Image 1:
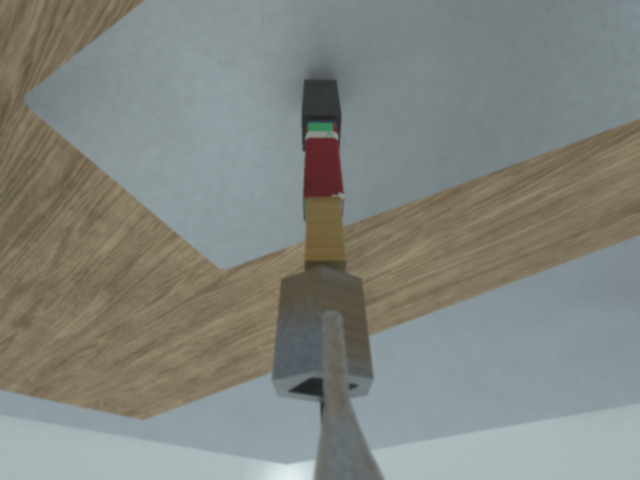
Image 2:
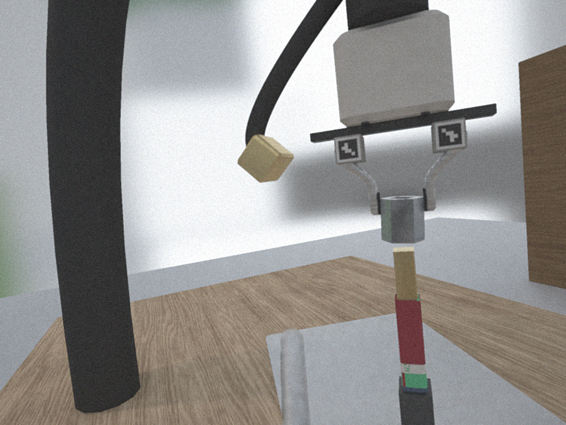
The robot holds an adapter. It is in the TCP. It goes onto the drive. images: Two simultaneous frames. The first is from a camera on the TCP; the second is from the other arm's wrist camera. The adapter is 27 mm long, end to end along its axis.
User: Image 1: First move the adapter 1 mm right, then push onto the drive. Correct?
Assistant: Not yet. Swing the adapter's tail end 3° toward the camera, pivoting on its leading end. Roll it 29° counterclockwise, as seen from its tail end. Then make that move, and push it straight on.
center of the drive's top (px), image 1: (325,273)
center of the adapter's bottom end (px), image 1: (321,290)
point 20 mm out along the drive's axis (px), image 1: (326,333)
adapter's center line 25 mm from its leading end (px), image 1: (322,379)
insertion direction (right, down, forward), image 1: [-0.01, -0.71, 0.71]
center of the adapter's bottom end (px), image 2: (402,240)
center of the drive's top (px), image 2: (403,249)
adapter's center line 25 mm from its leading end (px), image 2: (401,201)
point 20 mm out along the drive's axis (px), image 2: (400,218)
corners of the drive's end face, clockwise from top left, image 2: (393,247), (413,246), (414,251), (392,251)
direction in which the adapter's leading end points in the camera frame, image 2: [0.07, 0.99, 0.12]
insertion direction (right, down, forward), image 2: [0.12, 0.99, 0.10]
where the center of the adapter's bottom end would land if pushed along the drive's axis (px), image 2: (403,249)
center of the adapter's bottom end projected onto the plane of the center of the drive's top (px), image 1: (321,273)
